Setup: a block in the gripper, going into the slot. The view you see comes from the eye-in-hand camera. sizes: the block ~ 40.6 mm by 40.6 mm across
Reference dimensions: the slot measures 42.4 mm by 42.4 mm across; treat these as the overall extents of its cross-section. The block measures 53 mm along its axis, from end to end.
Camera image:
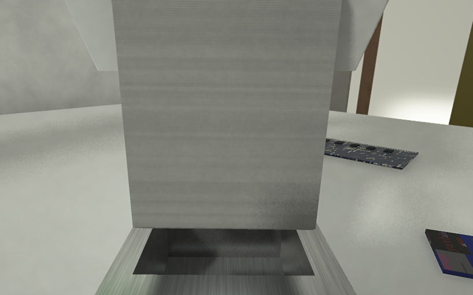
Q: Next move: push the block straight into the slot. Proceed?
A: Yes. It's lined up and straight, so push it straight in.
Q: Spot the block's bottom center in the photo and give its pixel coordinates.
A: [224, 194]
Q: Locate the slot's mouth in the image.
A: [224, 229]
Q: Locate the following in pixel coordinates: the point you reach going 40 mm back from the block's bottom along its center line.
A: [226, 42]
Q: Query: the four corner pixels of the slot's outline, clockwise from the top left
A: [165, 199], [284, 200], [315, 275], [132, 274]
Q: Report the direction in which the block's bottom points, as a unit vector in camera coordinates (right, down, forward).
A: [-0.01, 0.94, 0.33]
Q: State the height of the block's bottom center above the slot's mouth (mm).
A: 11 mm
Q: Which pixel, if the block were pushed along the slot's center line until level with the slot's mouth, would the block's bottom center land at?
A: [224, 229]
